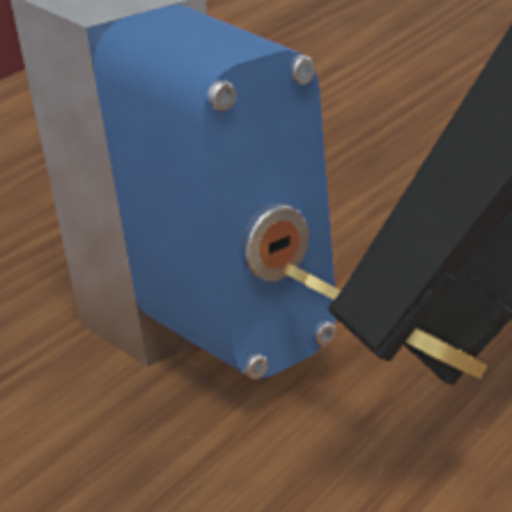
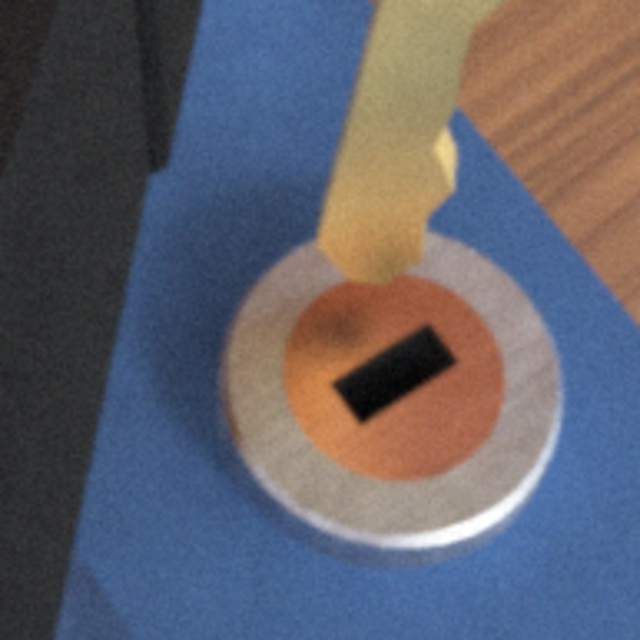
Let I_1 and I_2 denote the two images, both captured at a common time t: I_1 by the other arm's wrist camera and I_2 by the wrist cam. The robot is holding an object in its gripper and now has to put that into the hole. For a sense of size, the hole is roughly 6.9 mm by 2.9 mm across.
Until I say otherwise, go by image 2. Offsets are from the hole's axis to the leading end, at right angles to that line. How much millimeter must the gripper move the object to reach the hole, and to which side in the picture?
3 mm to the right
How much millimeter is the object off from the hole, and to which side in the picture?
3 mm to the left
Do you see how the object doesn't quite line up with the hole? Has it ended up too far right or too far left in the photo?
It's ended up too far left.
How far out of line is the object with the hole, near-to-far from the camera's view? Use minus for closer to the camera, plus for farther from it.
+4 mm
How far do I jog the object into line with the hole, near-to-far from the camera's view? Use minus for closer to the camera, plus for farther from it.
-4 mm
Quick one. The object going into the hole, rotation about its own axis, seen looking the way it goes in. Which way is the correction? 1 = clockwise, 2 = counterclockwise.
2
